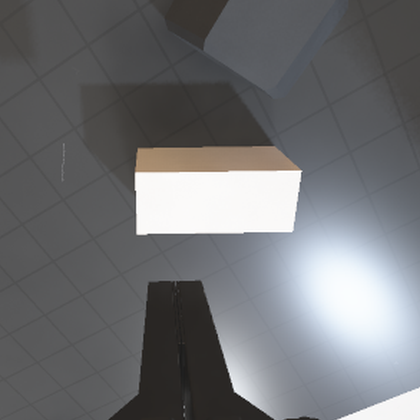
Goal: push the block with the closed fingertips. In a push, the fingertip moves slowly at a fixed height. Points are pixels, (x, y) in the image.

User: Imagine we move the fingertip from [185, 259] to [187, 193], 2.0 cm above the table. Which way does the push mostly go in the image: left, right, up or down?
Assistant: up

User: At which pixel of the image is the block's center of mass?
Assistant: [210, 187]

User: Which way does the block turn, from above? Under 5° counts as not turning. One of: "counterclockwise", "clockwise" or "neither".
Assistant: clockwise
